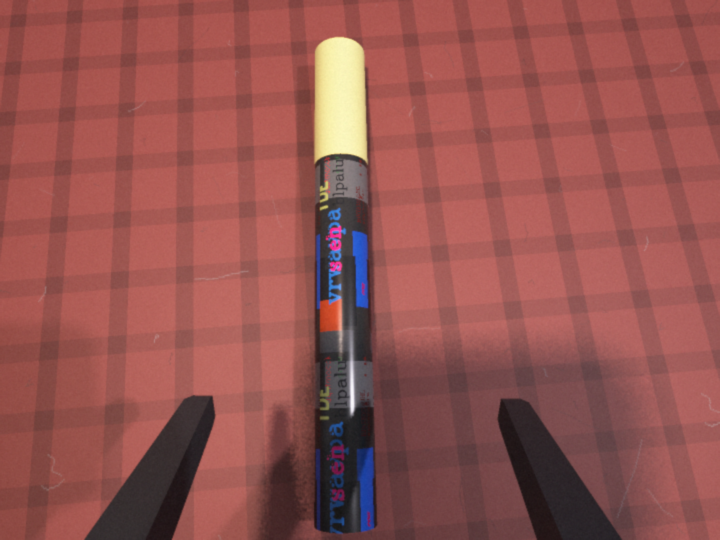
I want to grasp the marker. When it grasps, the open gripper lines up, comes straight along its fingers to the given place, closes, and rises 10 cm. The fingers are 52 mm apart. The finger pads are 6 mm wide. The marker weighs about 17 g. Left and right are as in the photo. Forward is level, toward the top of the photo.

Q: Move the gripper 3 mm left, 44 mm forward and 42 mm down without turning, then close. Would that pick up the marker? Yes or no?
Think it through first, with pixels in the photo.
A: Open fingertips: [256, 246] and [436, 248]
Their height above the table: 10 mm
Way in: clear.
The fingers overlap it by 11 mm from their tips.
Width at the pads: 15 mm
Once gripped, the pads press on it about 5° from head-on.
Weight: about 17 g
Center of mass: [342, 258]
The pads can hold that.
Answer: Yes
